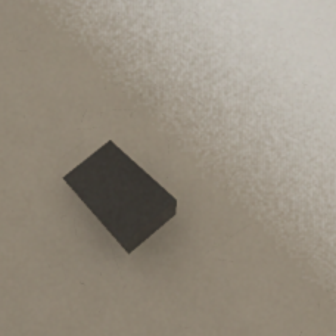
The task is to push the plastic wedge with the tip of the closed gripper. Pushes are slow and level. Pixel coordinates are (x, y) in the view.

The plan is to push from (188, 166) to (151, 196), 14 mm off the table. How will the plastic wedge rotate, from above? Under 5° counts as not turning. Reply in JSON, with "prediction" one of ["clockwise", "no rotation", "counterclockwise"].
{"prediction": "clockwise"}

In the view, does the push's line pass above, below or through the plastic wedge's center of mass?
Below it

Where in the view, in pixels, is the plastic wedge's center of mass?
(126, 201)

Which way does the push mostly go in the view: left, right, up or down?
left
